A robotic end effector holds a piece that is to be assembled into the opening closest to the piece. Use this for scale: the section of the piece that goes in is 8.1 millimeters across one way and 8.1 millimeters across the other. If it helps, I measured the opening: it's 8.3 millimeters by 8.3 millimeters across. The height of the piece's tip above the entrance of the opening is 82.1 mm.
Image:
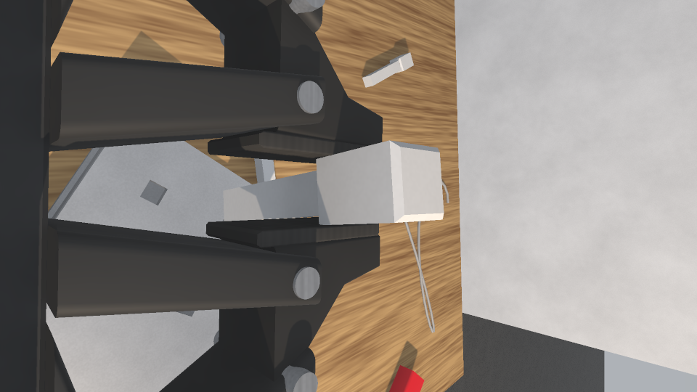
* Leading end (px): (238, 205)
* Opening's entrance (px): (154, 192)
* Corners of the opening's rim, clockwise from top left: (150, 179), (167, 189), (158, 205), (139, 196)
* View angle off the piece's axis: 25.5°
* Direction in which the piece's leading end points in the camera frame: [-0.66, 0.09, 0.75]
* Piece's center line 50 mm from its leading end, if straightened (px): (384, 218)
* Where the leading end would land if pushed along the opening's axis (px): (141, 197)
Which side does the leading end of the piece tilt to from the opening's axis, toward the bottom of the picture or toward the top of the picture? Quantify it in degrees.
Down, 5.6°
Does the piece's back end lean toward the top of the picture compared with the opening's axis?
Yes
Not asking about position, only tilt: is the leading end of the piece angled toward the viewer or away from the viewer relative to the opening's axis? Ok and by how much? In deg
Away, 3.8°
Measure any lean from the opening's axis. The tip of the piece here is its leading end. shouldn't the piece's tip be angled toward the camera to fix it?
yes
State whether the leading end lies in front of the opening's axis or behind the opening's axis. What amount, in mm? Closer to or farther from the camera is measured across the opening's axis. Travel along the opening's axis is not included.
In front, 4.7 mm
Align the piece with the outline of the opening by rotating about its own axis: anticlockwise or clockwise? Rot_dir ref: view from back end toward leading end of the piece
Clockwise
